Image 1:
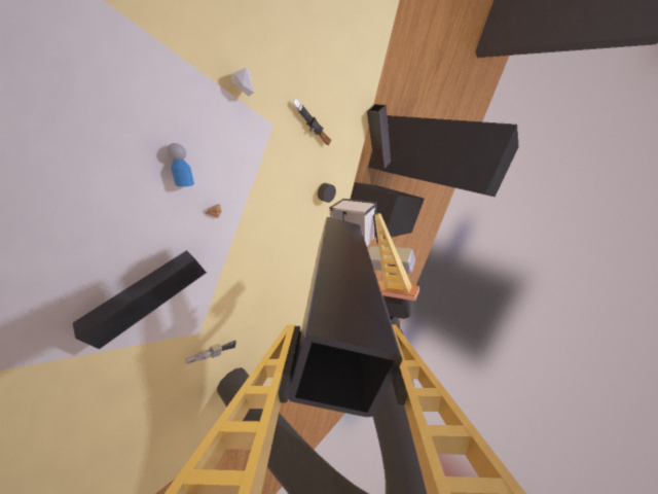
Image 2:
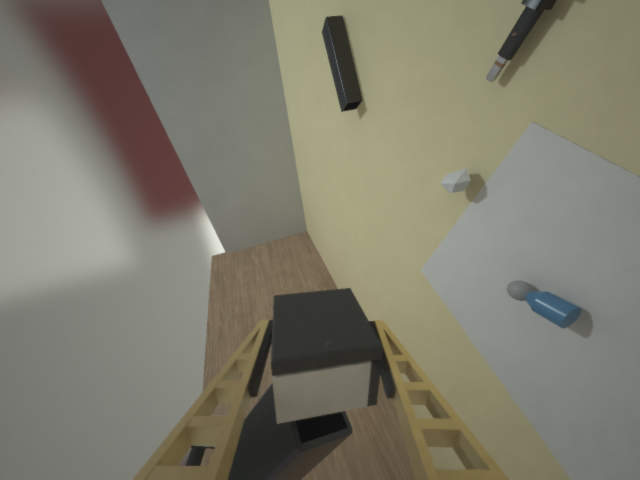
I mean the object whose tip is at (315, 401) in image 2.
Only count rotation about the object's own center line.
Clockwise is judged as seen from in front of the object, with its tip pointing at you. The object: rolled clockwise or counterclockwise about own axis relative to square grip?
counterclockwise
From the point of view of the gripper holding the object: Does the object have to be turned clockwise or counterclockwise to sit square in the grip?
counterclockwise
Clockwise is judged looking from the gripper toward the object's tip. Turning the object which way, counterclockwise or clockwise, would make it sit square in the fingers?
counterclockwise
